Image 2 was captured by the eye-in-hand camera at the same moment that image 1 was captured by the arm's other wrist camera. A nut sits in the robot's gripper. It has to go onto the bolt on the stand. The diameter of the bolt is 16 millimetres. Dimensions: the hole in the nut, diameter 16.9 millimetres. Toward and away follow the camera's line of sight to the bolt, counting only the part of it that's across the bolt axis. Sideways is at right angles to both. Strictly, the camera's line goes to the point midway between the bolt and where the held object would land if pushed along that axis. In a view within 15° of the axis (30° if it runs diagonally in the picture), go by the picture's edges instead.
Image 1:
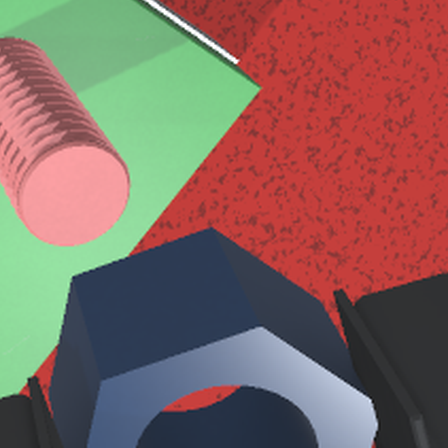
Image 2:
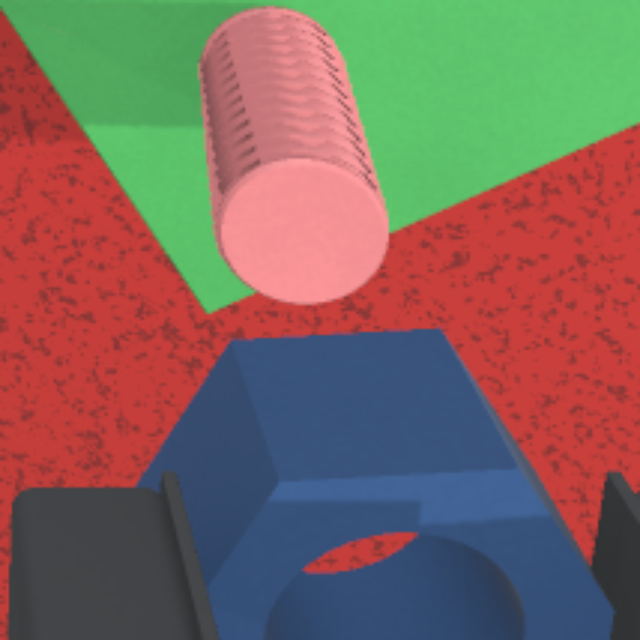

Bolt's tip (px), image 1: (75, 196)
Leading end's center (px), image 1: (181, 345)
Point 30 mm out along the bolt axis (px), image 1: (178, 363)
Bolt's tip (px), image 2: (302, 235)
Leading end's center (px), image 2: (331, 480)
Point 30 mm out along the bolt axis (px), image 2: (348, 477)
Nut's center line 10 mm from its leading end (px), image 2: (375, 592)
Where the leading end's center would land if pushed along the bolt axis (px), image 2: (289, 244)
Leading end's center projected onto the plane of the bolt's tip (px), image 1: (80, 186)
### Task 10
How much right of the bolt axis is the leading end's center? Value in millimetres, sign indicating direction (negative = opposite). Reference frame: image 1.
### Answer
+1.2
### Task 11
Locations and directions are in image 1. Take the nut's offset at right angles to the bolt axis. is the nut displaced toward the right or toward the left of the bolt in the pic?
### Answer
toward the right
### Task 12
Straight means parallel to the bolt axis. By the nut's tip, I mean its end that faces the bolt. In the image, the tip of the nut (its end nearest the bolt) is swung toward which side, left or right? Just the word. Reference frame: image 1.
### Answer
right
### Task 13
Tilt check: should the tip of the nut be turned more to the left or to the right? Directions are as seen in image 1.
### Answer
left
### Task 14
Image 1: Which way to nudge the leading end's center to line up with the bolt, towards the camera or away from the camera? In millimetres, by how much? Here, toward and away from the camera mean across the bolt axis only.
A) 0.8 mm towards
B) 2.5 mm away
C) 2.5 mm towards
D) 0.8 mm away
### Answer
D
